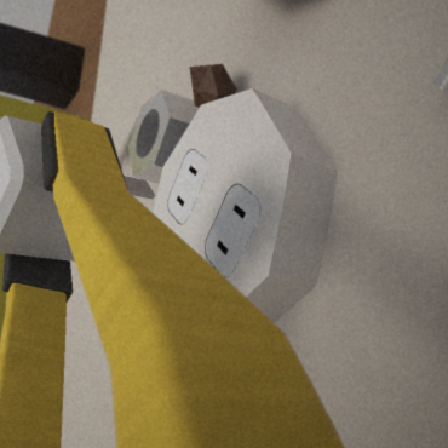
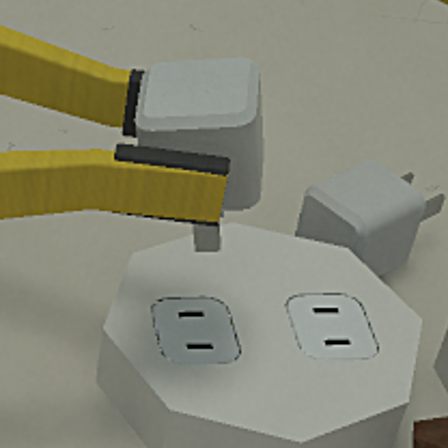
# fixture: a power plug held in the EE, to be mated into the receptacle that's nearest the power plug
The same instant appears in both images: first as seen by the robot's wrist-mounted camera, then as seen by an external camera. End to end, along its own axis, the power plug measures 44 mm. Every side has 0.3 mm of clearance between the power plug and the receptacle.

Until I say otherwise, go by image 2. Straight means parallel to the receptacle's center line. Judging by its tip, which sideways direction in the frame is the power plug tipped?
Right

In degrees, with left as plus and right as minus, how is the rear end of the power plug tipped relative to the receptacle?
+12°

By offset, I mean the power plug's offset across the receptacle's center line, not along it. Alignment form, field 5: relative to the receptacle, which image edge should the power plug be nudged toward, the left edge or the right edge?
Right edge

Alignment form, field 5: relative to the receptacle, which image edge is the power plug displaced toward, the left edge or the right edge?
Left edge

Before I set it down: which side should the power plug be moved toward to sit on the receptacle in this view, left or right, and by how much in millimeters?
Right, 1.1 millimeters

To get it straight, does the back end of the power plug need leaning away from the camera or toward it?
Away from the camera

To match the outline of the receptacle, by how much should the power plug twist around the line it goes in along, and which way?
Anticlockwise, 15°.
